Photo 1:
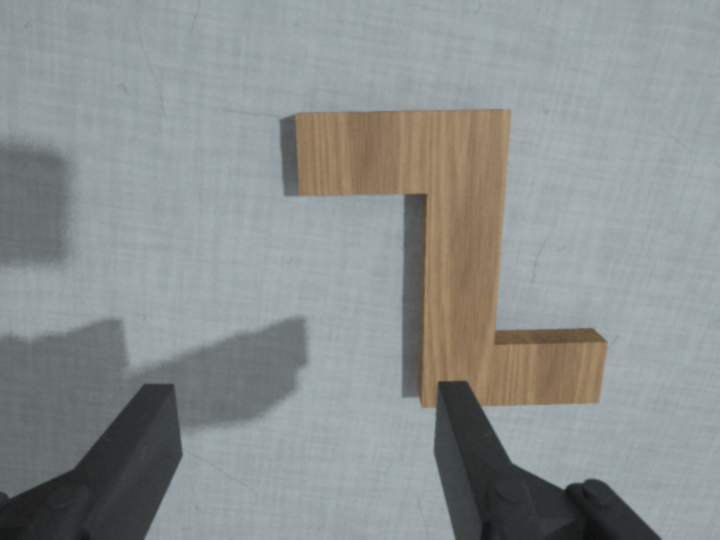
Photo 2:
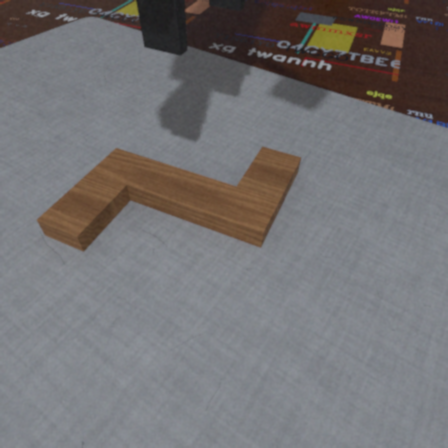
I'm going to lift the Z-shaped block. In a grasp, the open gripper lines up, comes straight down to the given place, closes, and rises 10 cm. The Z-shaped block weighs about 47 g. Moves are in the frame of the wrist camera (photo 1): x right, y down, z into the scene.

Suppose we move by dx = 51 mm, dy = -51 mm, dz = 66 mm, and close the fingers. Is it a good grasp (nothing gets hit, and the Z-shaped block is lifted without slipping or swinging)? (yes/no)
yes

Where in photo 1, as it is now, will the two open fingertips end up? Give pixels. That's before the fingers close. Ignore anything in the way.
(376, 235) and (545, 234)

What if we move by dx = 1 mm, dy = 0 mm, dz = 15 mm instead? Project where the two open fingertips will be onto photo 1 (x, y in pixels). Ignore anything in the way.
(199, 405) and (429, 402)

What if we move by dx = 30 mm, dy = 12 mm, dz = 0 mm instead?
(300, 469) and (555, 465)

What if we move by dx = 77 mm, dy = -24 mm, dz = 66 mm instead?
(446, 306) and (614, 305)

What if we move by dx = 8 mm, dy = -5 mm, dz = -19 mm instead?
(186, 424) and (486, 420)
